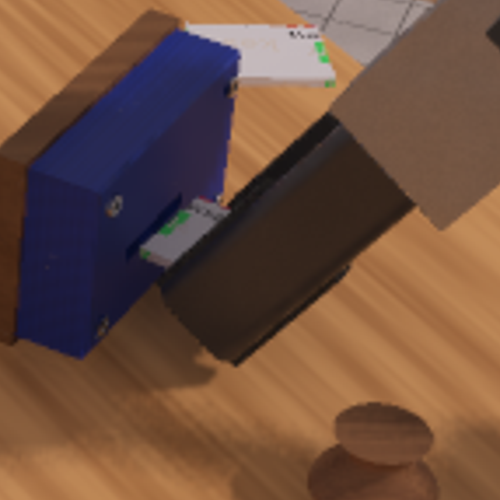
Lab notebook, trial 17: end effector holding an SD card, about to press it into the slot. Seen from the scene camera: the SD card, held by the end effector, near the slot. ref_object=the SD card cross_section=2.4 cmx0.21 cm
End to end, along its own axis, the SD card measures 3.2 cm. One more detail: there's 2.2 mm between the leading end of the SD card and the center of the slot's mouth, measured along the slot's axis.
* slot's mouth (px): [154, 227]
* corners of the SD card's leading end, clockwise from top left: [139, 247], [199, 195], [197, 204], [138, 255]
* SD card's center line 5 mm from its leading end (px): [190, 234]
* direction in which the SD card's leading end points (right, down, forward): [-0.86, -0.41, 0.29]
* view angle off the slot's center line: 71 deg
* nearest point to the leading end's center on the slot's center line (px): [163, 230]
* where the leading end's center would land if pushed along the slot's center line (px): [159, 222]
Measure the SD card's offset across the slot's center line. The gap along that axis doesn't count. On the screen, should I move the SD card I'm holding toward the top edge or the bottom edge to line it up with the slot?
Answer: bottom
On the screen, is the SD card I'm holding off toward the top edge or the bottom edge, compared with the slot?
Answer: top
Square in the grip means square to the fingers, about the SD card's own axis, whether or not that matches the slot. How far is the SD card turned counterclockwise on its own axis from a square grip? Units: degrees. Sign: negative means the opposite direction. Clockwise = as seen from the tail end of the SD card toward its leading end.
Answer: 0
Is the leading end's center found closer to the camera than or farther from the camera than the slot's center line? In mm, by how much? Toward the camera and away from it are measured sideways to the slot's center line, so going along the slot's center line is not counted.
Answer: farther, 2.2 mm
